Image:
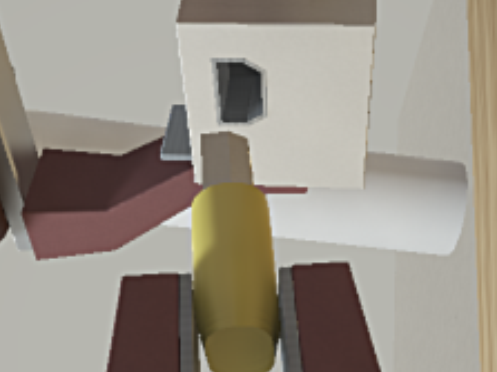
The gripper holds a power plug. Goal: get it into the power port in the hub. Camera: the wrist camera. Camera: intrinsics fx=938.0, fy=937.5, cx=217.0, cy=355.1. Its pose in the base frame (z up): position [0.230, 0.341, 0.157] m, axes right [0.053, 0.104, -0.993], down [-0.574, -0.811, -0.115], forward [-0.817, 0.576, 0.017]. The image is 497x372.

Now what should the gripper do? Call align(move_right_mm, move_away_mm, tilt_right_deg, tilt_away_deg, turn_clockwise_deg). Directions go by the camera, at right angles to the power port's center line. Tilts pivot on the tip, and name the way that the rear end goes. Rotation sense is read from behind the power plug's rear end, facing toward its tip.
align(0.2, 2.6, -9, 2, 3)
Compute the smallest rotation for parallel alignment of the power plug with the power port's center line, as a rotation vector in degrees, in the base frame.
[-9, 0, -2]
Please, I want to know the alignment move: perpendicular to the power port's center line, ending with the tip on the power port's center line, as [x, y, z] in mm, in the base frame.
[-2.6, 0.0, 0.0]
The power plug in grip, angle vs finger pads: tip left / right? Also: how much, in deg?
0°
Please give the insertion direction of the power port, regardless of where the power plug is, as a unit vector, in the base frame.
[0.00, 1.00, -0.02]
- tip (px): (228, 160)
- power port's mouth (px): (240, 93)
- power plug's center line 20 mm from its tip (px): (233, 255)
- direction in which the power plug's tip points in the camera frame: [-0.04, -0.80, 0.60]
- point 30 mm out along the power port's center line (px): (219, 221)
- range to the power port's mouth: 16.6 cm
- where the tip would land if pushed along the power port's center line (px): (241, 80)
